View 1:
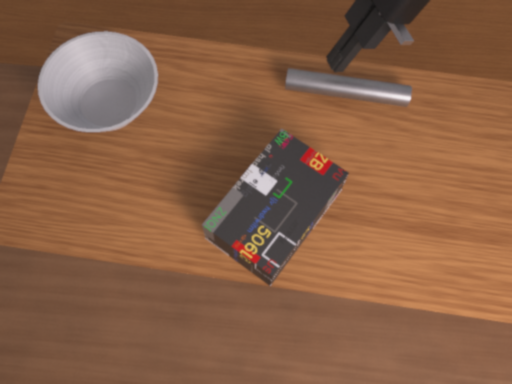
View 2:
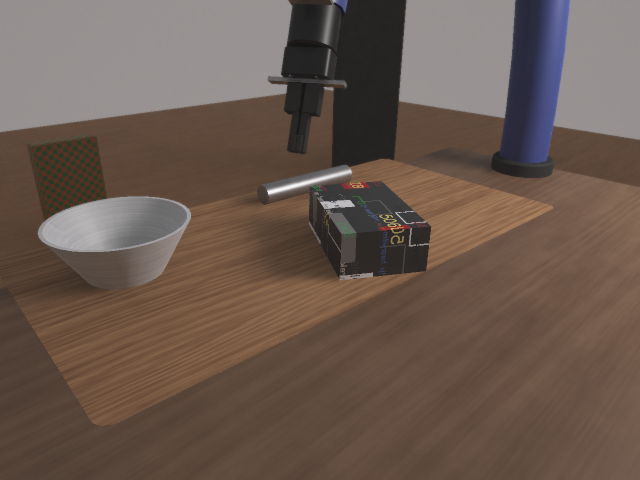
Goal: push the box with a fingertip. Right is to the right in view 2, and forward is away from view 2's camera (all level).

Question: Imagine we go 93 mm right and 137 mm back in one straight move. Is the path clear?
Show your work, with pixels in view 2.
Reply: Path of the gripper's tip: (296, 152) to (383, 189)
Height above the table: 60 mm to 60 mm
Nothing is in the way.
Answer: Yes.
